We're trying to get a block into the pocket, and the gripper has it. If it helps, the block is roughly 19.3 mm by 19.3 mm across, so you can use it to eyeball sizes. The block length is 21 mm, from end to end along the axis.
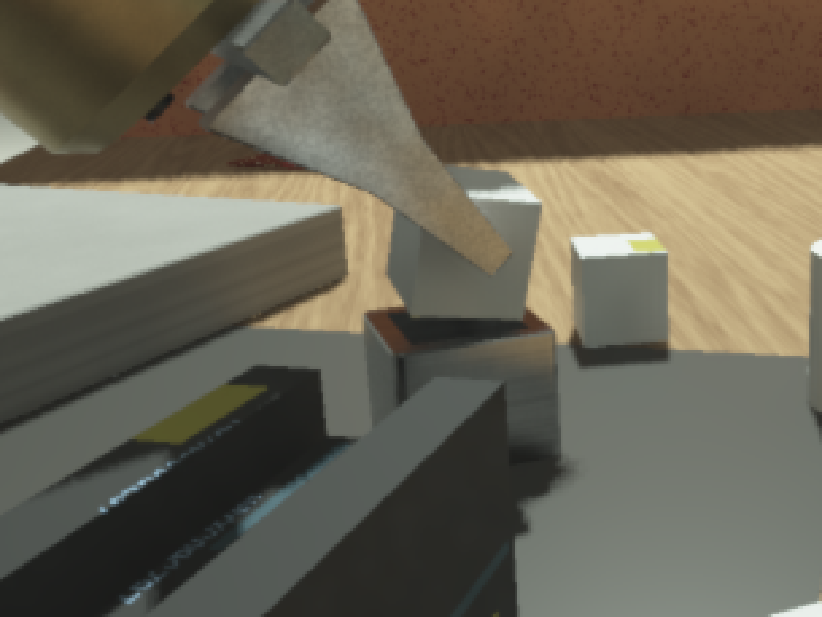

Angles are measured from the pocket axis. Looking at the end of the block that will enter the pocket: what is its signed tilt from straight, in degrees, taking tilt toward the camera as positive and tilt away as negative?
-5°
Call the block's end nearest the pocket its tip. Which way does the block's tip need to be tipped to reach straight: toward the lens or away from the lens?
Toward the lens, by 5°.
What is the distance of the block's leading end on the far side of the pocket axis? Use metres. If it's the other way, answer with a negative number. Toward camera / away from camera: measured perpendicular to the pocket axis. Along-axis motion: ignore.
0.001
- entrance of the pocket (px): (455, 320)
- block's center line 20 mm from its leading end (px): (469, 186)
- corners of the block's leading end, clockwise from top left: (385, 275), (490, 280), (522, 320), (410, 316)
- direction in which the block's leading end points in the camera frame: [-0.20, 0.92, 0.32]
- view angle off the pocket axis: 73°
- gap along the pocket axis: 0.004 m
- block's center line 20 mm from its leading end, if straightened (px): (444, 183)
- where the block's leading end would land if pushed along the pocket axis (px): (454, 319)
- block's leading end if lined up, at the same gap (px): (454, 298)
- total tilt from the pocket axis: 13°
